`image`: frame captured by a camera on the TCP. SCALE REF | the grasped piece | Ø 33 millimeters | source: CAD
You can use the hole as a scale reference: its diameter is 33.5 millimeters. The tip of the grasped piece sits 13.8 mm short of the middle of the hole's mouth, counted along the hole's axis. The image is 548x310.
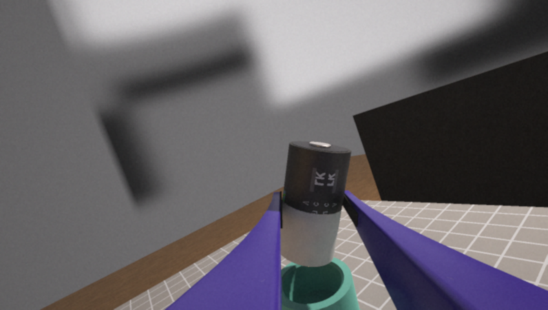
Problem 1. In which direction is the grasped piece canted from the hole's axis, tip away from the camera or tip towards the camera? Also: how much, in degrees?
Away, 2°

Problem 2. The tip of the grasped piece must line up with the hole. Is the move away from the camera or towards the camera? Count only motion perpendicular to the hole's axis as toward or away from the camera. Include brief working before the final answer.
Tip at (304, 249), hole at (311, 278)
Gap along the axis ≈ 13.8 mm
Pushed straight in, it lands at (310, 270)
Its miss has a component of 8.1 px away from the camera
Scale that way ≈ 1.12 px/mm
Offset = 8.1 / 1.12 = 7.2 mm
=> Towards

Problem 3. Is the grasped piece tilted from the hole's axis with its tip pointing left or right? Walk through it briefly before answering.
Tip at (304, 249)
50 mm back along its center line: (316, 165)
If it were straight, that would be at (284, 167)
The difference has a component of 32.2 px right
At about 1.84 px/mm, that's 32.2 / 1.84 = 17.5 mm
Its tail end leans asin(17.5 / 50) = 20° that way, so its tip points left
=> Left

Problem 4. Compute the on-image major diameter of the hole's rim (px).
60 px

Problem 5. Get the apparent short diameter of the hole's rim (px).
40 px

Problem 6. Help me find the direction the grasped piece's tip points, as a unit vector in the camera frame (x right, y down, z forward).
[-0.11, 0.98, 0.18]

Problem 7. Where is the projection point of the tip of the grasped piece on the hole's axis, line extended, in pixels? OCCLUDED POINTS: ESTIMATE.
(305, 256)
